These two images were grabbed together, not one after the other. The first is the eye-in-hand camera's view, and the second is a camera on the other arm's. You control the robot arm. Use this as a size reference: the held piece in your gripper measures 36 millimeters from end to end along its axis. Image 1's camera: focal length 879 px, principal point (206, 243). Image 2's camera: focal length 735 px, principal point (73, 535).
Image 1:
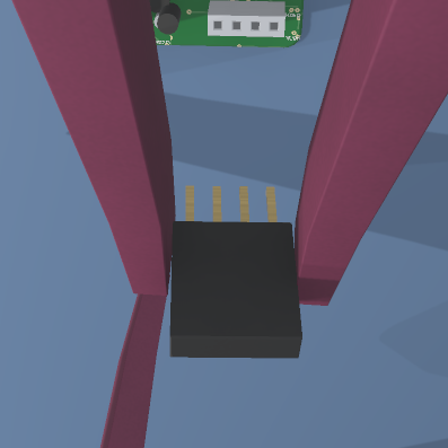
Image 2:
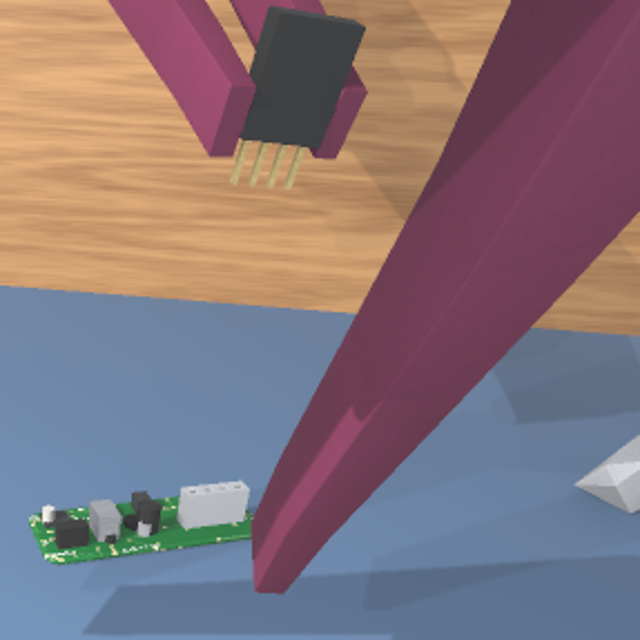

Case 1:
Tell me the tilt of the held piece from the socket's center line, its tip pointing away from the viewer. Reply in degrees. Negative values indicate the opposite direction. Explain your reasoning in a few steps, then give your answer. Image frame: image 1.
If it were straight, the held piece would be seen about 31° from end-on
It's seen about 46° from end-on
Its back end leans 46 - 31 = 15° away from the viewer, so its tip points toward the viewer
So: -15
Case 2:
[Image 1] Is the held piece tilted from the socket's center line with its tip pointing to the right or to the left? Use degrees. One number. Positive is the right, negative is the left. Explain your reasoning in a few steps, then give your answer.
Tip at (230, 189)
30 mm back along its center line: (234, 317)
If it were straight, that would be at (222, 284)
The difference has a component of 14.3 px to the right
At about 6.08 px/mm, that's 14.3 / 6.08 = 2.4 mm
Its back end leans asin(2.4 / 30) = 5° that way, so its tip points to the left
So: -5
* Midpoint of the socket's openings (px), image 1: (246, 26)
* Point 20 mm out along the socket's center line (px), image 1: (244, 54)
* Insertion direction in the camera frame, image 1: [0.06, -0.56, 0.82]
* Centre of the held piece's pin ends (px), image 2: (260, 185)
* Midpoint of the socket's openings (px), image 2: (215, 488)
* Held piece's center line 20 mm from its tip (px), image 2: (290, 98)
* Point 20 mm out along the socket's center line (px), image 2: (224, 430)
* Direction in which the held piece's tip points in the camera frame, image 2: [-0.17, 0.68, 0.71]
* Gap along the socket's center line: 87.3 mm
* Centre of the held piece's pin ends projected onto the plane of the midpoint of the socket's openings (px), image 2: (212, 488)
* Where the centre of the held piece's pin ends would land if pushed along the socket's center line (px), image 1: (242, 24)
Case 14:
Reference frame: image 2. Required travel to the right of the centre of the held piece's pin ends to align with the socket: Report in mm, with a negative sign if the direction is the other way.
1.0
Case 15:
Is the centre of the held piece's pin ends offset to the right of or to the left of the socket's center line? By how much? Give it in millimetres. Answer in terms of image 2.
1.0 mm left
